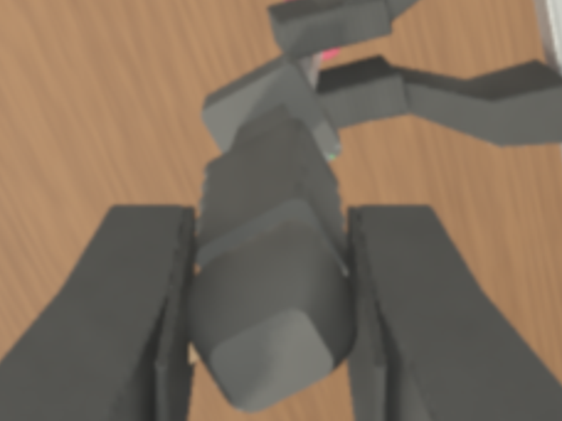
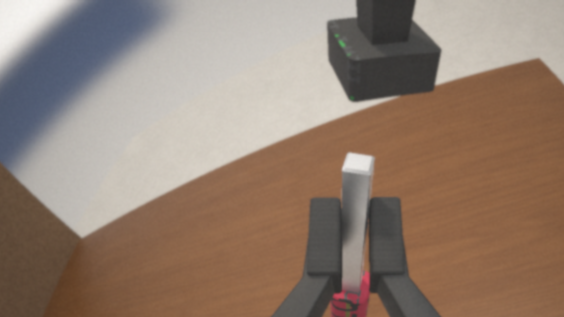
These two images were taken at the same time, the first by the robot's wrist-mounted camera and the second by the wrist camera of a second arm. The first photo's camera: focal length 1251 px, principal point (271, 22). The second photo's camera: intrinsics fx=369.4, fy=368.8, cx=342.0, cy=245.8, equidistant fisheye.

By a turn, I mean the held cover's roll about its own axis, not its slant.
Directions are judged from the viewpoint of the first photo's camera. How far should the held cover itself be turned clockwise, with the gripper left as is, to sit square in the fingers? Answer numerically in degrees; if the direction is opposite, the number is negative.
+29

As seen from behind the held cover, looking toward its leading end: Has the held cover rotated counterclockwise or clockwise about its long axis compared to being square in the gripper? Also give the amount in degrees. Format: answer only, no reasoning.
Counterclockwise, 29°

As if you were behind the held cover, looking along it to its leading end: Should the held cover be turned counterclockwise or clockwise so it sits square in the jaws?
Clockwise
